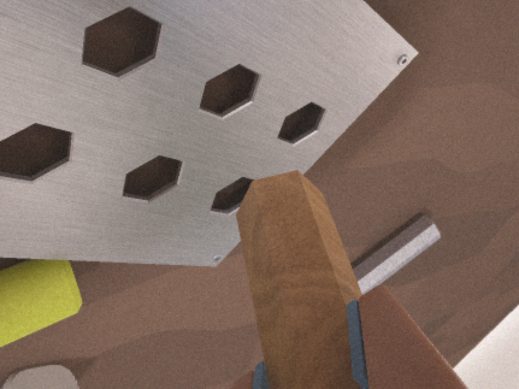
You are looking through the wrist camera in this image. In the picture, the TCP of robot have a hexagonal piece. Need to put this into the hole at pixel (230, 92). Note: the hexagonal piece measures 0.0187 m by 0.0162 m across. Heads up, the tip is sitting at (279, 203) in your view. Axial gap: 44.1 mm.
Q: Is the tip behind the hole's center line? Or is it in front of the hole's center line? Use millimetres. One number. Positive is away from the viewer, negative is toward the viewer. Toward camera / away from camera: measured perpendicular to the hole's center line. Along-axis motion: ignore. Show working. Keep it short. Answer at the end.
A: Tip at (279, 203), hole at (230, 92)
Gap along the axis ≈ 44.1 mm
Pushed straight in, it lands at (192, 75)
Its miss has a component of 35.7 px toward the viewer
Scale that way ≈ 2.51 px/mm
Offset = 35.7 / 2.51 = 14.2 mm
So: -14.2
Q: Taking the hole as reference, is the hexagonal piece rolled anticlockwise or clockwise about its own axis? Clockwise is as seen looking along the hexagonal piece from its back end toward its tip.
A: Clockwise
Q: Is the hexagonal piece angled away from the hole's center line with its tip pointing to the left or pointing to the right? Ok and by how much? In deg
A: 12° right
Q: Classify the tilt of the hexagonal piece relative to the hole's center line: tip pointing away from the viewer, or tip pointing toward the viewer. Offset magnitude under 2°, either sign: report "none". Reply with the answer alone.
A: Away
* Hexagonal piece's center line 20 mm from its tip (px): (302, 279)
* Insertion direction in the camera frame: [-0.54, -0.63, 0.55]
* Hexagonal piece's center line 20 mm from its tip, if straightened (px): (332, 281)
